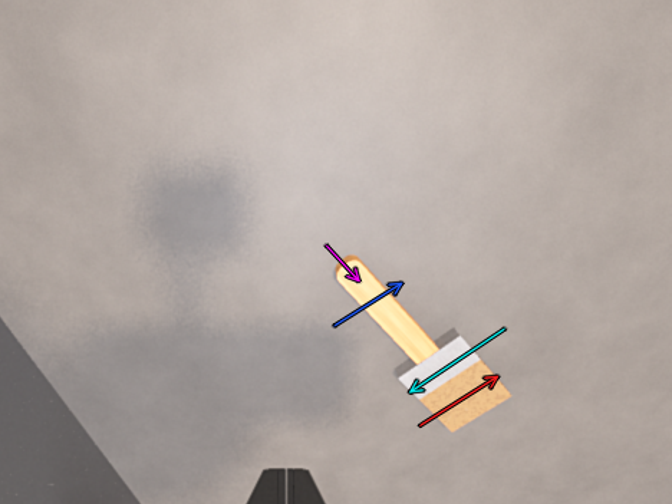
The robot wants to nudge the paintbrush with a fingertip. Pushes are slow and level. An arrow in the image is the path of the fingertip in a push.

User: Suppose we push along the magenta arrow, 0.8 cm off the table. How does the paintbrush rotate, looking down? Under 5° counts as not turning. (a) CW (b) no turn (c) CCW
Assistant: b
